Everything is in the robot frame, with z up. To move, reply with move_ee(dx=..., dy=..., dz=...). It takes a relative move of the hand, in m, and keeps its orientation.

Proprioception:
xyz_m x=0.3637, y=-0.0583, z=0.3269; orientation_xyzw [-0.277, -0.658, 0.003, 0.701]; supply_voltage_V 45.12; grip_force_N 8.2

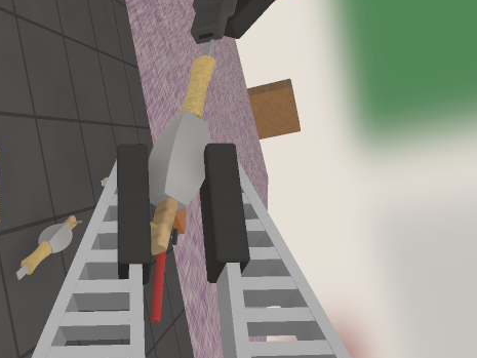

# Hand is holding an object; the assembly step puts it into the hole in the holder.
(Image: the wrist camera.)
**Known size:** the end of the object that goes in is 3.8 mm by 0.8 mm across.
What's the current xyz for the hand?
x=0.3637, y=-0.0583, z=0.3269
